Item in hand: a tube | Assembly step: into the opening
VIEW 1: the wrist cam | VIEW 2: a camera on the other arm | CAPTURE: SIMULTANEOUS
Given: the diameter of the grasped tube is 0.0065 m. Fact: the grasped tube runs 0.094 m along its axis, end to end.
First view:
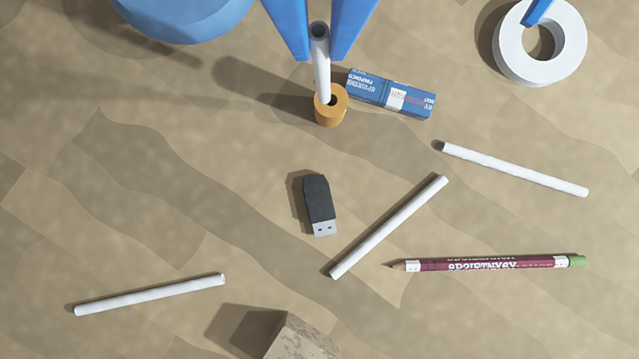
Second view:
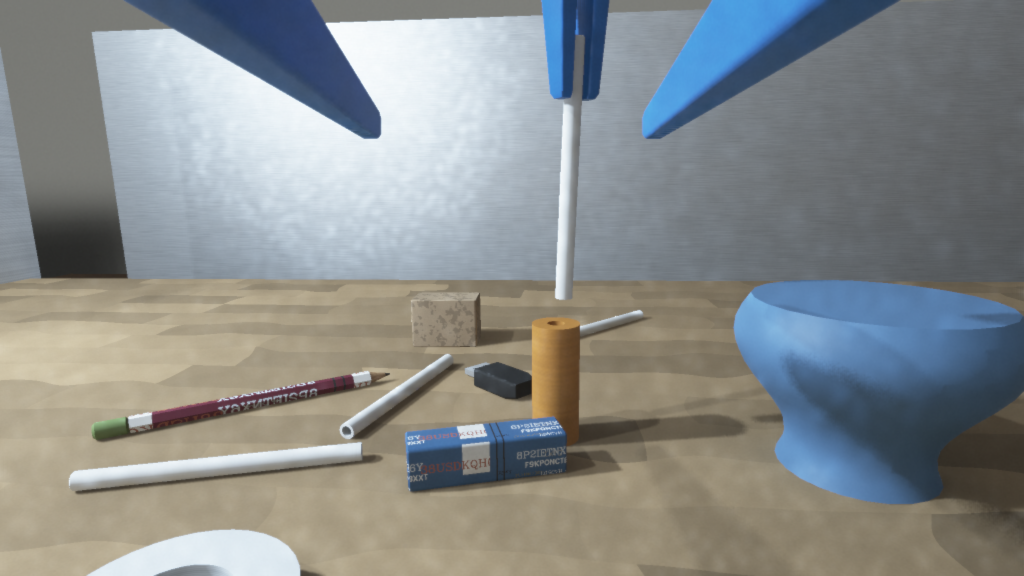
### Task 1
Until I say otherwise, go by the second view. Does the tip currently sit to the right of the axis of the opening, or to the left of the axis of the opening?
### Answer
right
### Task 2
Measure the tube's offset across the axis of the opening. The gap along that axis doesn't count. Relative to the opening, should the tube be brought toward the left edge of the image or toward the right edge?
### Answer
It should be brought toward the left edge.
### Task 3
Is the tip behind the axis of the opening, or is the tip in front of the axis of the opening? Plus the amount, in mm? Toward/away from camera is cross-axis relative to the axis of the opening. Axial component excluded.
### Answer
behind, 2.6 mm
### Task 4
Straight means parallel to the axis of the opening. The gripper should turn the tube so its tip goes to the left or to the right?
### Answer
So the tip goes to the right.
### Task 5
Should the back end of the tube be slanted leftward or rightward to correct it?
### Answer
It should be slanted leftward.
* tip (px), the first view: (324, 97)
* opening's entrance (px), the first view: (331, 100)
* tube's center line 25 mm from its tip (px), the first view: (323, 86)
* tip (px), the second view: (563, 297)
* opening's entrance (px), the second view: (555, 323)
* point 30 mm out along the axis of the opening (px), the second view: (556, 245)
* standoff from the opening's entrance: 9.4 mm
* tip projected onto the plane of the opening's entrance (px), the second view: (563, 321)
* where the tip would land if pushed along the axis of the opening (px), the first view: (323, 101)
